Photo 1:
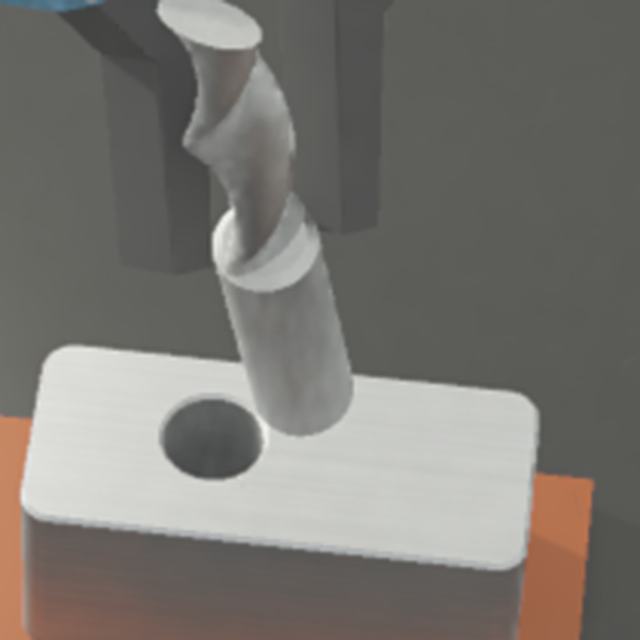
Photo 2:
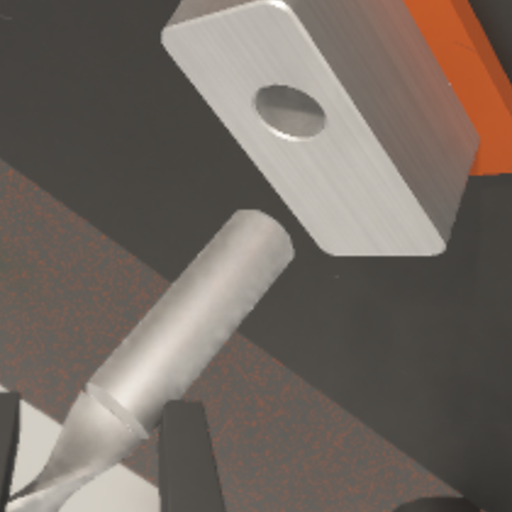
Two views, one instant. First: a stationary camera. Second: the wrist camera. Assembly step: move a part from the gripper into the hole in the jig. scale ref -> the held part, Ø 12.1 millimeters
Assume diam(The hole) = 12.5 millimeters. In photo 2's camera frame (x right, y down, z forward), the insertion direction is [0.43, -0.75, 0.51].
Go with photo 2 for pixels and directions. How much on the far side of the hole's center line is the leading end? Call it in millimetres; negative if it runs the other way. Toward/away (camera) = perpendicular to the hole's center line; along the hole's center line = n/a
10.7

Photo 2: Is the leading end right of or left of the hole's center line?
right

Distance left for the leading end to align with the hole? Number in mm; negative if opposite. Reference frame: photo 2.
5.2

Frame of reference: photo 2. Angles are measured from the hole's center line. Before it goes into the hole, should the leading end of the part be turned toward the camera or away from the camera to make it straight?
away

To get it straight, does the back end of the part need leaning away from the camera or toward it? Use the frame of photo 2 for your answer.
Toward the camera

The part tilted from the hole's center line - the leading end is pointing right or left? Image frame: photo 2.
right
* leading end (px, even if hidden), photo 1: [304, 395]
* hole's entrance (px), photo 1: [213, 436]
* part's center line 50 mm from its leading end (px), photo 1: [253, 195]
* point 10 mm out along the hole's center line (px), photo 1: [215, 386]
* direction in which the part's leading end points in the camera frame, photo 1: [0.14, 0.51, 0.85]
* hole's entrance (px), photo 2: [288, 114]
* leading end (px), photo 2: [267, 230]
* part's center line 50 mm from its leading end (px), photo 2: [63, 473]
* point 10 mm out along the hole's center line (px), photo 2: [266, 158]
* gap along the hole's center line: 15.8 mm
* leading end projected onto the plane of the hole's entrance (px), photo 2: [300, 160]
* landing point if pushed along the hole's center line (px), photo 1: [300, 474]

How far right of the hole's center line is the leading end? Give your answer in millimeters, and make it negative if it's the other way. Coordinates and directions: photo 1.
10.7

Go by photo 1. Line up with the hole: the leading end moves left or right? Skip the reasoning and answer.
left
